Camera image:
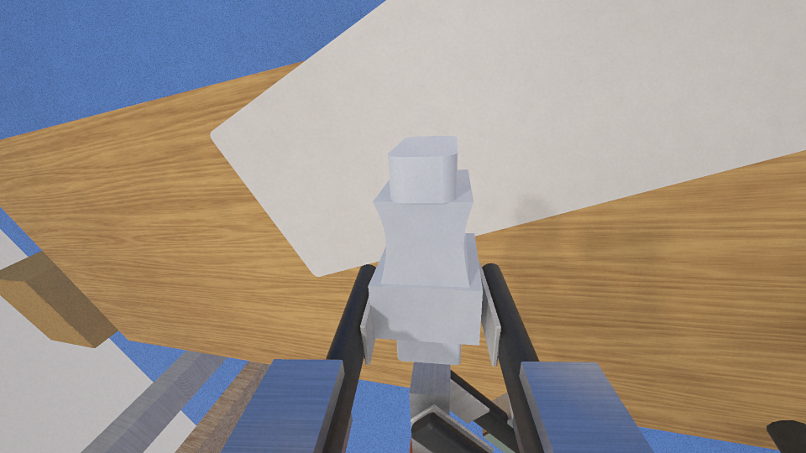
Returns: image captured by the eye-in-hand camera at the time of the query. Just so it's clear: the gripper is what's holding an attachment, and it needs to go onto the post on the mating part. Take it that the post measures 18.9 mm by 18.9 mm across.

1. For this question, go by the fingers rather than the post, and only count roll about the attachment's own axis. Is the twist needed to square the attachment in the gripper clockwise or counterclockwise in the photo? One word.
counterclockwise
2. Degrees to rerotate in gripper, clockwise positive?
-5°
